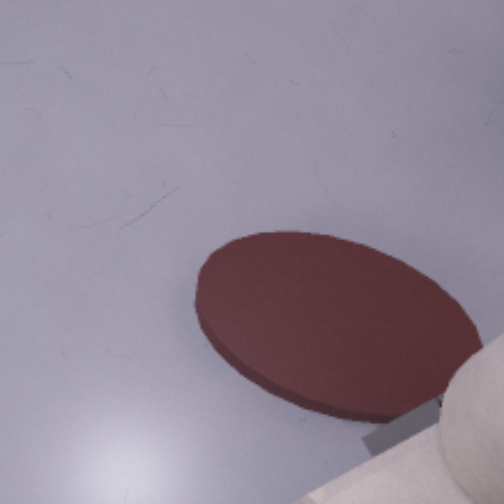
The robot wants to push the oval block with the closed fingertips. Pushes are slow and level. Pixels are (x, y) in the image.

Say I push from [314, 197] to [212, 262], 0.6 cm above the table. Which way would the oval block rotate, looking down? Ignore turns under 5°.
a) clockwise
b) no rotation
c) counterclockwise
c

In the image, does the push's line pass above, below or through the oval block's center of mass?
Above it

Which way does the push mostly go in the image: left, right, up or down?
left
